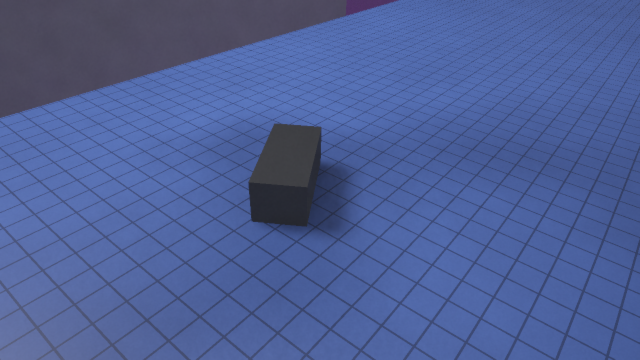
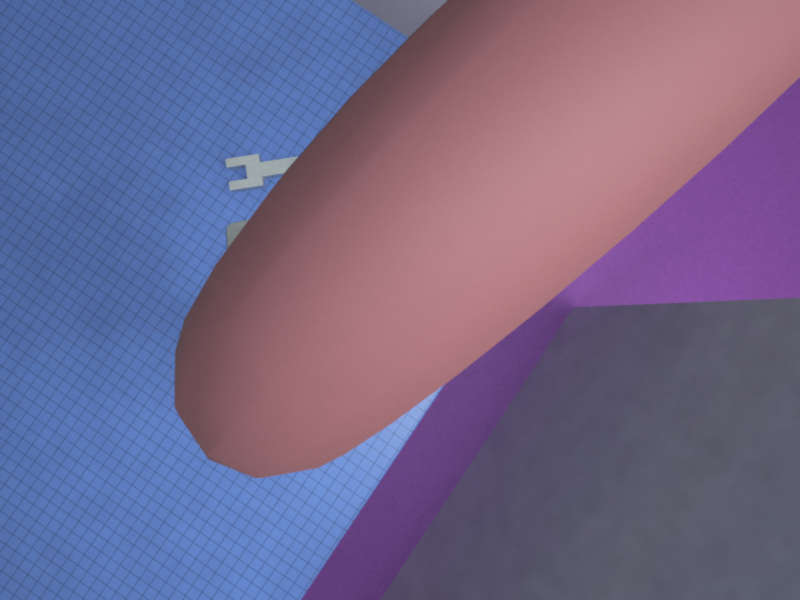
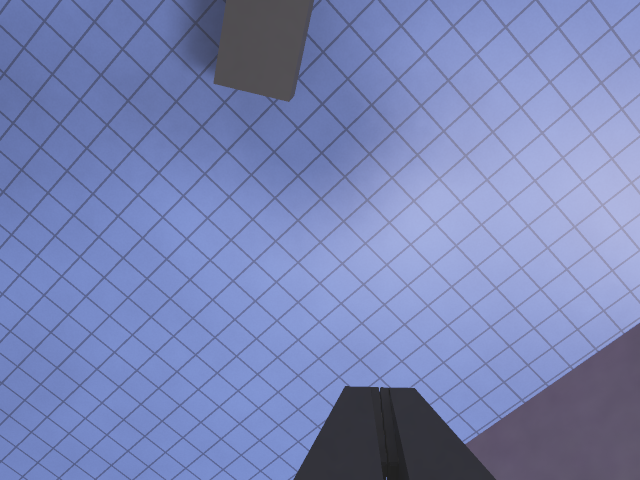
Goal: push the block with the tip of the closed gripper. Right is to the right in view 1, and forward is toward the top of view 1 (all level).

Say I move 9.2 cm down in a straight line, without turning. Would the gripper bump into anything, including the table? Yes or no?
No
